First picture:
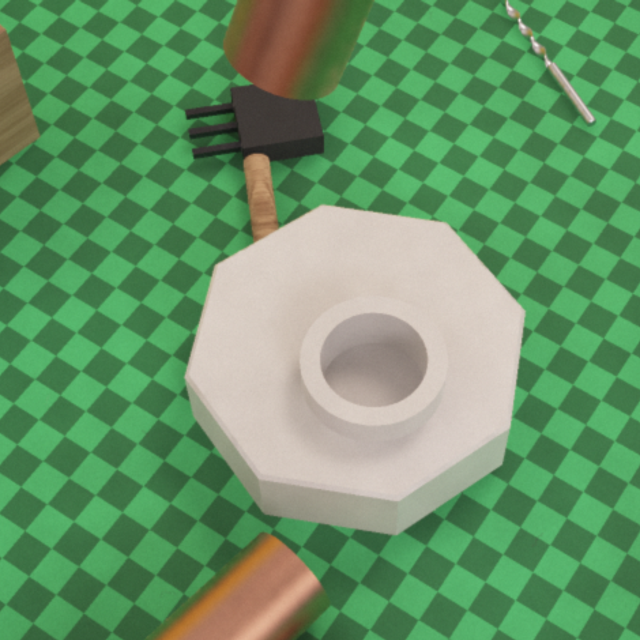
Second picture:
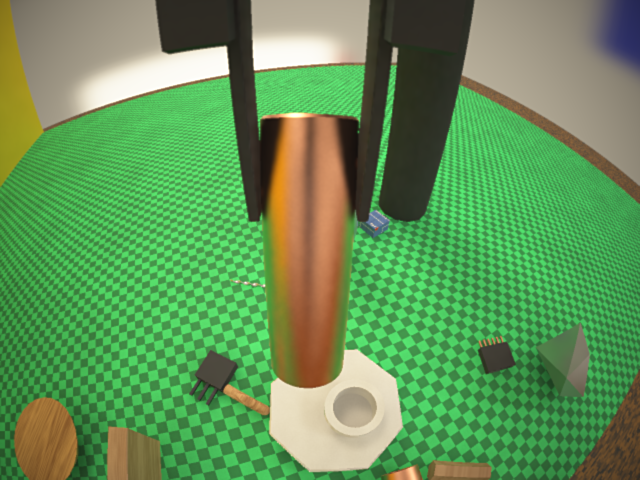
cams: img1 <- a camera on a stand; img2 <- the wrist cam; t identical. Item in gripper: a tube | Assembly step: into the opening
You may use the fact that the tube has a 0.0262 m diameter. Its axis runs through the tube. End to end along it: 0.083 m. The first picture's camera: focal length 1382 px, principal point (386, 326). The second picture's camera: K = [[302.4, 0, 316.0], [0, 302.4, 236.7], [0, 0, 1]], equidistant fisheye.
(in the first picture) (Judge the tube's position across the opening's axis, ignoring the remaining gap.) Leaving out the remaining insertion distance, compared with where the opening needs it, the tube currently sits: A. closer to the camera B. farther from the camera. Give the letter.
B
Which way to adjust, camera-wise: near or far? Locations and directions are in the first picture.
Near.
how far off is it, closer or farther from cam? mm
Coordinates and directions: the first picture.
farther, 22.8 mm
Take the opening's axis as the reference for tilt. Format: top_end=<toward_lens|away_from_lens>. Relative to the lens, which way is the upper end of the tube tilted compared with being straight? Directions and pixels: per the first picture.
top_end=away_from_lens
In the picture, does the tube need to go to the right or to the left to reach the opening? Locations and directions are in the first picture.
It needs to go to the right.
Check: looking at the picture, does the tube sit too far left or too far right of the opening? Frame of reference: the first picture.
Too far left
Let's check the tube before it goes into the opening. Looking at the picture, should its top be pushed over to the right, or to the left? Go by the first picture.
Left
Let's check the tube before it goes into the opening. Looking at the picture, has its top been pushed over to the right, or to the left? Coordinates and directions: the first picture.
Right
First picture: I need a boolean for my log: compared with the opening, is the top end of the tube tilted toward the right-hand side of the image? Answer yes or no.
yes
